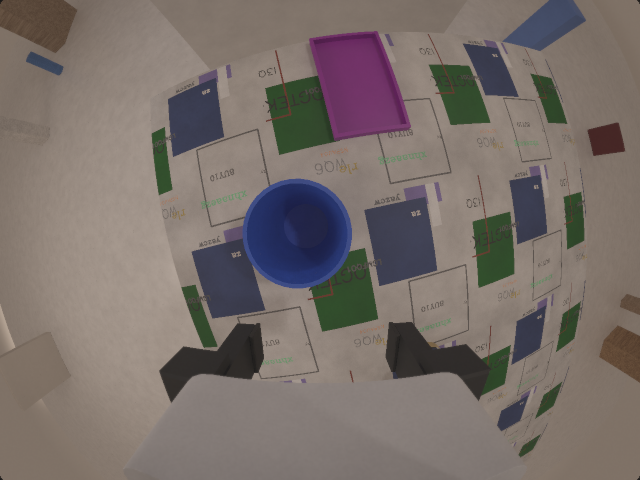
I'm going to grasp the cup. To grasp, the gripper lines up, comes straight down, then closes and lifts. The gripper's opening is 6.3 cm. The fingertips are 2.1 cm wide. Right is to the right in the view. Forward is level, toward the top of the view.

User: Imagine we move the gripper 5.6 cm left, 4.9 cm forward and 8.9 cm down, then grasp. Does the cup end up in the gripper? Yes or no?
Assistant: Yes

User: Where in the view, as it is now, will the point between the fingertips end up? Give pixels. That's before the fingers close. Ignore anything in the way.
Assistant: [256, 230]

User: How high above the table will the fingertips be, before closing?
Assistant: 9.2 cm

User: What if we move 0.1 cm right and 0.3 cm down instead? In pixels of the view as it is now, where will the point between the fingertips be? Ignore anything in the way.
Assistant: [327, 339]

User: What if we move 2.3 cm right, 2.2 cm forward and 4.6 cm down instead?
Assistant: [359, 276]

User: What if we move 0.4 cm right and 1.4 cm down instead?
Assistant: [331, 330]

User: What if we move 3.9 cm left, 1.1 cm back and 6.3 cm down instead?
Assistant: [273, 311]

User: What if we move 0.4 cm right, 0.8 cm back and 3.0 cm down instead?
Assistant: [331, 330]

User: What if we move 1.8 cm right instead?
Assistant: [361, 342]

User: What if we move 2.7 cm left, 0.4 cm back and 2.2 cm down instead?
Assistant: [278, 329]

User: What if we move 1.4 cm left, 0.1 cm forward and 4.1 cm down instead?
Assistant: [303, 309]
